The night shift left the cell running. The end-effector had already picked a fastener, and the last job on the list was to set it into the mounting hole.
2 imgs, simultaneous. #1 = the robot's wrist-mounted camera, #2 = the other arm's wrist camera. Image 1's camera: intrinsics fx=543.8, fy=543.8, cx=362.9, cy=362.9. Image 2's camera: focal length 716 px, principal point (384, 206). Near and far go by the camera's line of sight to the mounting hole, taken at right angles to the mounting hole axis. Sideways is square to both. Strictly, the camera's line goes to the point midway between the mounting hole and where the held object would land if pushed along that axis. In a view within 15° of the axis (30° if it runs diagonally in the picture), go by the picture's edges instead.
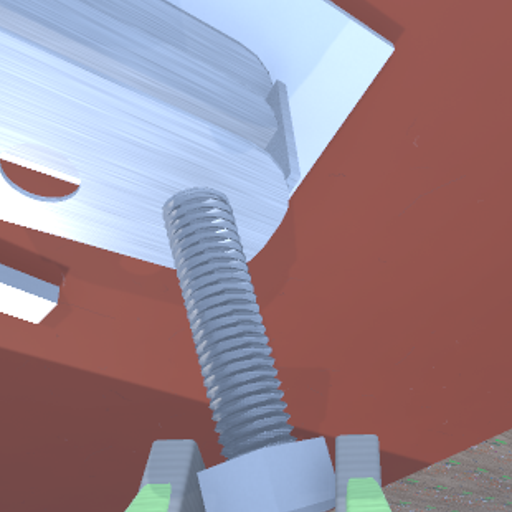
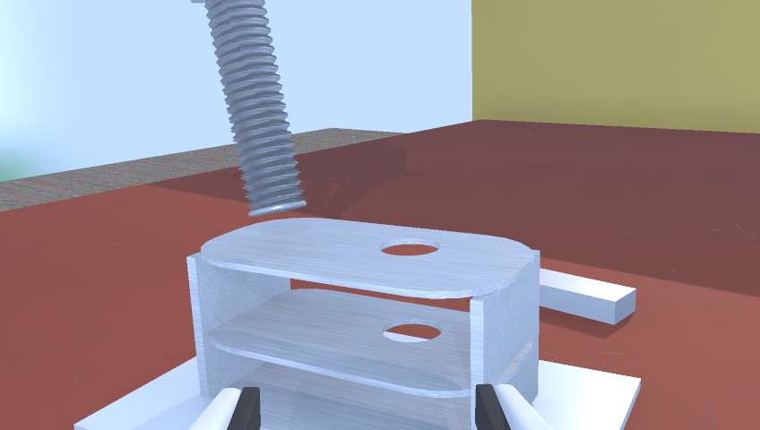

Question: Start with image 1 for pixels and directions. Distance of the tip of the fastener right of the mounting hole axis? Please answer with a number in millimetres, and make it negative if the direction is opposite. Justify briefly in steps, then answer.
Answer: Leading end at (196, 206), mounting hole at (40, 174)
Gap along the axis ≈ 10.6 mm
Pushed straight in, it lands at (195, 176)
Its miss has a component of 155.4 px right
Scale that way ≈ 4.7 px/mm
Offset = 155.4 / 4.7 = 33.1 mm
Answer: 33.1
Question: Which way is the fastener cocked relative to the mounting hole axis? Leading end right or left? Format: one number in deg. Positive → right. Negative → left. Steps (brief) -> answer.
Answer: Leading end at (196, 206)
50 mm back along its center line: (249, 407)
If it were straight, that would be at (199, 393)
The difference has a component of 59.9 px right
At about 5.06 px/mm, that's 59.9 / 5.06 = 11.8 mm
Its tail end leans asin(11.8 / 50) = 14° that way, so its leading end points left
Answer: -14
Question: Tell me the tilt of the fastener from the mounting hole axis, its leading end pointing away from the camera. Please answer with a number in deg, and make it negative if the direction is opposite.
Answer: -11
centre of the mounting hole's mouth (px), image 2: (409, 246)
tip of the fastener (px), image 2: (278, 211)
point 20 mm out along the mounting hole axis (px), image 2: (407, 172)
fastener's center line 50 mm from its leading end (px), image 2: (239, 26)
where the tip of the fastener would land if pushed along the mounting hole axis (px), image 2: (280, 249)
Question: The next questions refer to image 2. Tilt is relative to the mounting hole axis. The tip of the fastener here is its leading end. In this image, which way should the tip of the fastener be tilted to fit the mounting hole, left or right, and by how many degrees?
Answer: Left, 9 degrees
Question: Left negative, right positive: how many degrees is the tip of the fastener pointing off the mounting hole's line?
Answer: 9°
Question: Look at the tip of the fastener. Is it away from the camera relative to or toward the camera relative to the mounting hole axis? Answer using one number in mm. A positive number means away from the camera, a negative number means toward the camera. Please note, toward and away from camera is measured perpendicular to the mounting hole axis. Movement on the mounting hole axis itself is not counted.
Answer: 3.4
